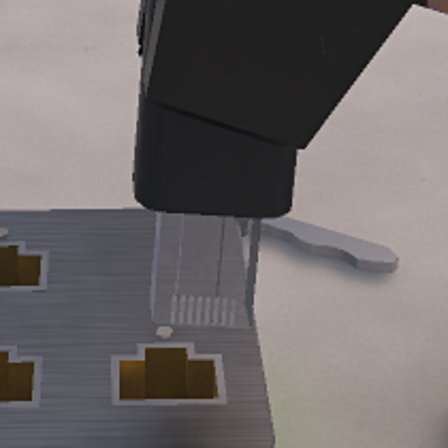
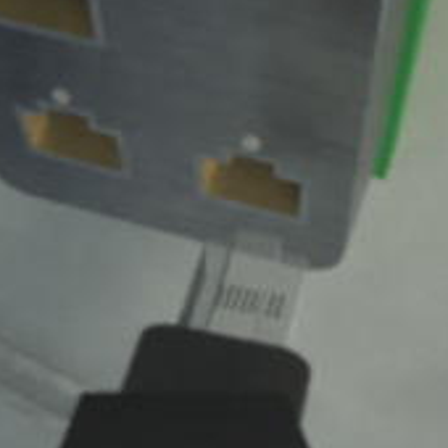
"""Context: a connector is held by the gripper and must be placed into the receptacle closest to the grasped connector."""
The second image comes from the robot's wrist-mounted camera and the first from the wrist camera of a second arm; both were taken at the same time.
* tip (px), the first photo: [199, 315]
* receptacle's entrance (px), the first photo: [167, 379]
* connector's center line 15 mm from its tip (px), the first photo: [210, 196]
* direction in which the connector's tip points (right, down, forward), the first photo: [-0.07, 0.98, 0.18]
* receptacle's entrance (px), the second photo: [251, 188]
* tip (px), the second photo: [255, 267]
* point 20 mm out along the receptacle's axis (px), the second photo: [195, 335]
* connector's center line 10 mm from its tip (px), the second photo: [235, 333]
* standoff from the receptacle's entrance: 9.7 mm
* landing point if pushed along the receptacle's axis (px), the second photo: [281, 196]
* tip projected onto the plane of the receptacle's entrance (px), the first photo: [198, 379]
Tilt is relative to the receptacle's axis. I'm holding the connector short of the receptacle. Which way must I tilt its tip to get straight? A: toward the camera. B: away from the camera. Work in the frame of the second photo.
A
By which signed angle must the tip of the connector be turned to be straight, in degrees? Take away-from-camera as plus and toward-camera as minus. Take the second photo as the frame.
-13°
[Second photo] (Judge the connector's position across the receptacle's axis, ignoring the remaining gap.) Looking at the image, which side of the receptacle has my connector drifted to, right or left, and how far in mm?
Right, 3.6 mm
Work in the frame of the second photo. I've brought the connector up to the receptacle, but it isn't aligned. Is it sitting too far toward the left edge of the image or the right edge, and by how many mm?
The right edge, 3.6 mm
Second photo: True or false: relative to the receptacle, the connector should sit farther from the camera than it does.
True
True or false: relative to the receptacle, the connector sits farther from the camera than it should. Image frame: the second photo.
False
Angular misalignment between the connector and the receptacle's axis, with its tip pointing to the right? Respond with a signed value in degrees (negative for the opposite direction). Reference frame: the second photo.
-2
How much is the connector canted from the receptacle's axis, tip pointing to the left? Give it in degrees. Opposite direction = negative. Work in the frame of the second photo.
2
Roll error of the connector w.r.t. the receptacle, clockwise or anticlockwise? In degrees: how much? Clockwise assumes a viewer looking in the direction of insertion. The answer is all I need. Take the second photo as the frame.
0°
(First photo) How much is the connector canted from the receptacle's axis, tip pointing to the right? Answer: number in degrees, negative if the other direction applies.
-4
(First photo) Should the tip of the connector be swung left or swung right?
It should be swung right.
